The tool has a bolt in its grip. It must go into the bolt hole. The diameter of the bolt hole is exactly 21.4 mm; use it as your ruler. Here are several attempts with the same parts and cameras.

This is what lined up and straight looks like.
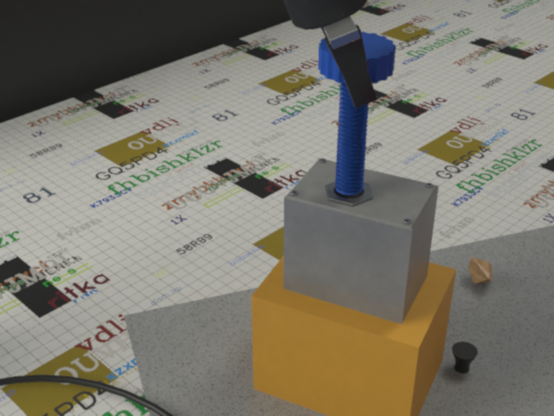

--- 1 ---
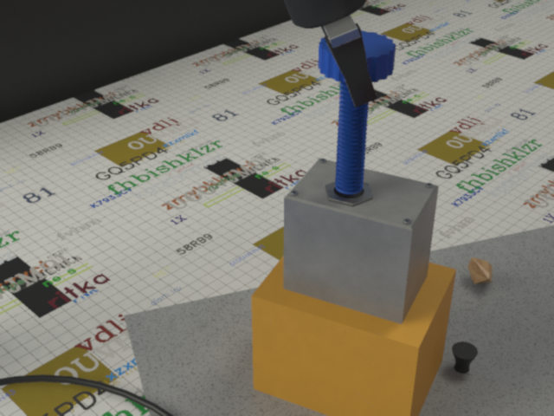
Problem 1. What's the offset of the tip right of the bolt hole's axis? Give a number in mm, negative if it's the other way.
-0.1
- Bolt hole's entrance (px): [348, 190]
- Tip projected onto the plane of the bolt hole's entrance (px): [348, 190]
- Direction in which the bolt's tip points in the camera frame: [0.00, 0.84, 0.54]

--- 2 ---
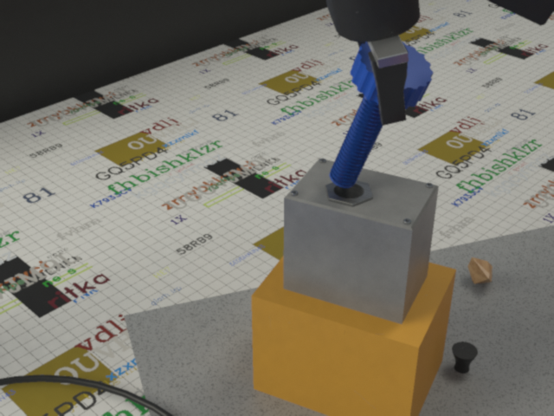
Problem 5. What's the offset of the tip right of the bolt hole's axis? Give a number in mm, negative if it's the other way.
-5.1
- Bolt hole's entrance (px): [348, 190]
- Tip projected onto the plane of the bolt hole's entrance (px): [341, 184]
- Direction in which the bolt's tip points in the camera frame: [-0.25, 0.64, 0.72]

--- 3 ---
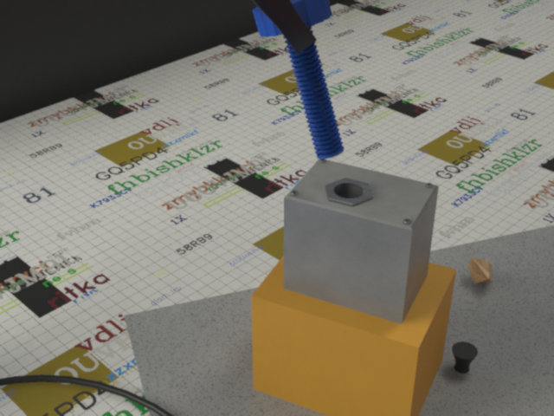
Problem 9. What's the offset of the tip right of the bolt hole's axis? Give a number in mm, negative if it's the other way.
-13.9
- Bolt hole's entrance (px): [348, 190]
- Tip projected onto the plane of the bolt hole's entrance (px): [328, 191]
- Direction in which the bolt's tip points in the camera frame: [0.27, 0.90, 0.35]

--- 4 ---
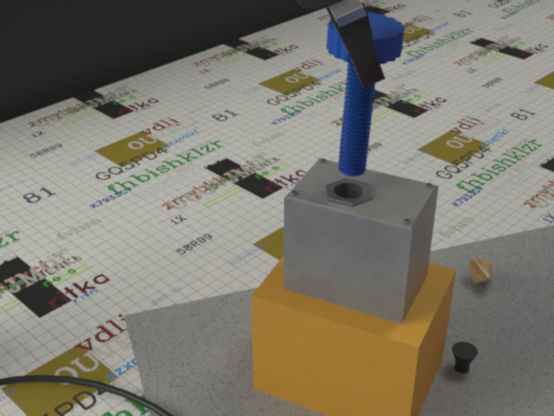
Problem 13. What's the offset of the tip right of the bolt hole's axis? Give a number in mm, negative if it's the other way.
1.2
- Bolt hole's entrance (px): [348, 190]
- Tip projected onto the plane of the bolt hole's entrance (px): [350, 184]
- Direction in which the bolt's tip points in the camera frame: [-0.03, 0.83, 0.55]

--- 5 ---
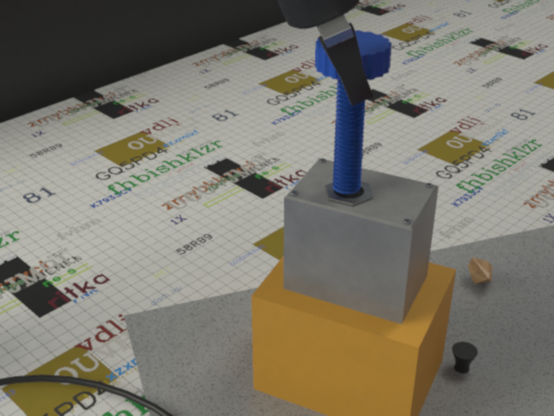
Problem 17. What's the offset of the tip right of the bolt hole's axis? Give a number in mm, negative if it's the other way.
-1.7
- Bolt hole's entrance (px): [348, 190]
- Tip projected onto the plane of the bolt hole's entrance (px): [346, 189]
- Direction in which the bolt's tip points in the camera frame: [0.00, 0.86, 0.52]

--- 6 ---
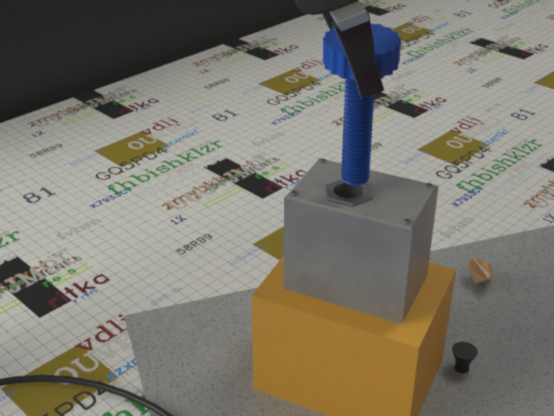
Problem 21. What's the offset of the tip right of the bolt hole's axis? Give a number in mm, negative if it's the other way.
3.8
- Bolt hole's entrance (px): [348, 190]
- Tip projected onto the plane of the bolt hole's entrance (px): [354, 188]
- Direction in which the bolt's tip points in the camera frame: [0.02, 0.79, 0.61]

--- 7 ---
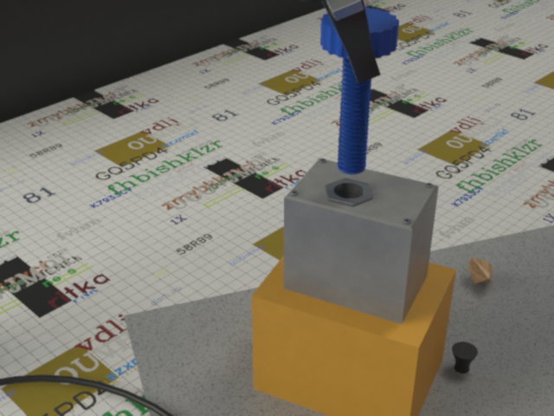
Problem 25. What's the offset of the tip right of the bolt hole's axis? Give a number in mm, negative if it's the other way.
0.8
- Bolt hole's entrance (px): [348, 190]
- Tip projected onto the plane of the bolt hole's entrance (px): [350, 189]
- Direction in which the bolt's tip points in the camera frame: [0.00, 0.84, 0.54]
